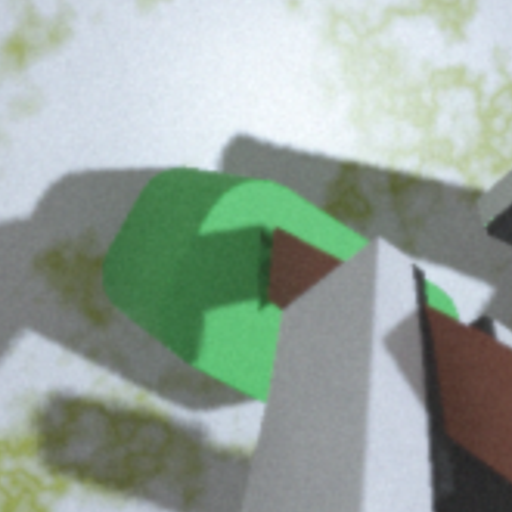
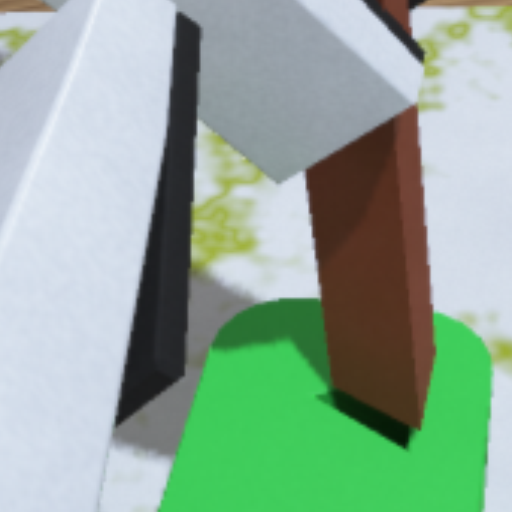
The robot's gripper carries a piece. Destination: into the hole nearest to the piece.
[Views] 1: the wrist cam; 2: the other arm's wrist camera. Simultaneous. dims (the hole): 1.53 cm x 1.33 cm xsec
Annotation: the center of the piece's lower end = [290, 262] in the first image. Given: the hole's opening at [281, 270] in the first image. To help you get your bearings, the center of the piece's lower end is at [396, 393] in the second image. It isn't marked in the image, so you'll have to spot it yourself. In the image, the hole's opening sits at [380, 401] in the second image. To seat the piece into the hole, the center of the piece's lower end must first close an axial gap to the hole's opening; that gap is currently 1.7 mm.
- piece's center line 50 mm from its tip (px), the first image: [406, 331]
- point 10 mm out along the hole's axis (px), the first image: [303, 279]
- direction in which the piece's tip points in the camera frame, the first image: [-0.39, -0.18, 0.90]
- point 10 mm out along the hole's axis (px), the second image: [380, 345]
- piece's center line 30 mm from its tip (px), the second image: [378, 206]
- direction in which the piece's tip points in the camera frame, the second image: [0.10, 0.83, 0.55]
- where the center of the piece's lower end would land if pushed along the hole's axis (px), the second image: [396, 403]
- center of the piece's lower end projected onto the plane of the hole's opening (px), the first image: [286, 261]
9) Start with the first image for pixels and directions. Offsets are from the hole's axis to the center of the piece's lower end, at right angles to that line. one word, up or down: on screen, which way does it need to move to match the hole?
down
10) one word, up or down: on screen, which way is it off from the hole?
up
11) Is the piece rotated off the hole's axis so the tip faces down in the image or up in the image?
up
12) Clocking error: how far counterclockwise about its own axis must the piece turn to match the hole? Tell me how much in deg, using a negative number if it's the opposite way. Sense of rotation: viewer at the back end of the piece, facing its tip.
+2
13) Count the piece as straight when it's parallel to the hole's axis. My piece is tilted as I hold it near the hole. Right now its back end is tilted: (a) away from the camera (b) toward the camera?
b
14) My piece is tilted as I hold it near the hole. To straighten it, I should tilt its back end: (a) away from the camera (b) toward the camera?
a
